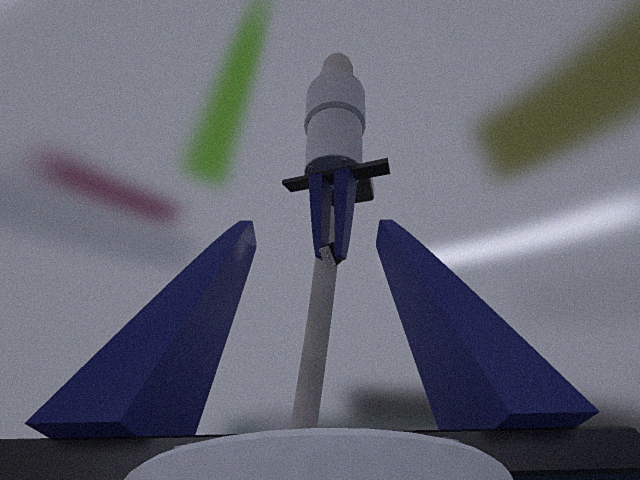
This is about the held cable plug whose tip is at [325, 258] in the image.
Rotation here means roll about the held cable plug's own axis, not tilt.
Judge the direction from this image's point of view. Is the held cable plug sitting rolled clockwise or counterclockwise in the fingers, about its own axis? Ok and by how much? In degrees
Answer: 16° counterclockwise
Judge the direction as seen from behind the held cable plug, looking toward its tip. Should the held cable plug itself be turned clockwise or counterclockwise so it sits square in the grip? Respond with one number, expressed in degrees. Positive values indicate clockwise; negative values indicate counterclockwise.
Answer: -16
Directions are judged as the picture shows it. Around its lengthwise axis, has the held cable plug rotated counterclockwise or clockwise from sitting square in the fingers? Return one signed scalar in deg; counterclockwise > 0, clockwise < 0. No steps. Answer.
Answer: 16
